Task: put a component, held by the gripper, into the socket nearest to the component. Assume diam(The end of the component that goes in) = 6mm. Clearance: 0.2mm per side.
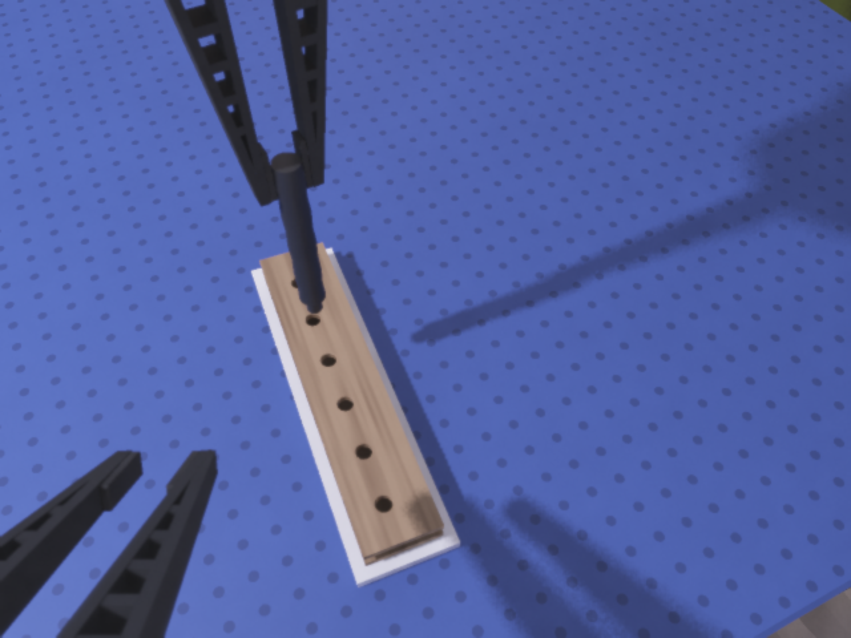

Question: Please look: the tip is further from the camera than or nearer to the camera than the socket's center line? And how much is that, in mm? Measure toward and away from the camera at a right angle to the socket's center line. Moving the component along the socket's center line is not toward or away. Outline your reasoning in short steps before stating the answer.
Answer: Tip at [315, 307], socket at [328, 359]
Gap along the axis ≈ 29.8 mm
Pushed straight in, it lands at [323, 351]
Its miss has a component of 8.9 px further from the camera
Scale that way ≈ 2.03 px/mm
Offset = 8.9 / 2.03 = 4.4 mm
Final answer: 4.4 mm further

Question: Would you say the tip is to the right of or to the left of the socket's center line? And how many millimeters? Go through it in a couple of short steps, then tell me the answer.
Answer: Tip at [315, 307], socket at [328, 359]
Gap along the axis ≈ 29.8 mm
Pushed straight in, it lands at [323, 351]
Its miss has a component of 3.2 px to the left
Scale that way ≈ 2.48 px/mm
Offset = 3.2 / 2.48 = 1.3 mm
Final answer: 1.3 mm left

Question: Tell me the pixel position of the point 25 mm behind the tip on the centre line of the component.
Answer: [306, 263]

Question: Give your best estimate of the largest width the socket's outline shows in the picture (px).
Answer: 16

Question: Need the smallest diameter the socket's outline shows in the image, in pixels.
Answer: 13

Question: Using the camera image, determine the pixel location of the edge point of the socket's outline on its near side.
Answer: [329, 366]

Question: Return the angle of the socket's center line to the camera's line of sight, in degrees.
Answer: 34

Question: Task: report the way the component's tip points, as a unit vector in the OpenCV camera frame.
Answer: [-0.01, 0.58, 0.81]

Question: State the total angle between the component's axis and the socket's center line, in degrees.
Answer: 0
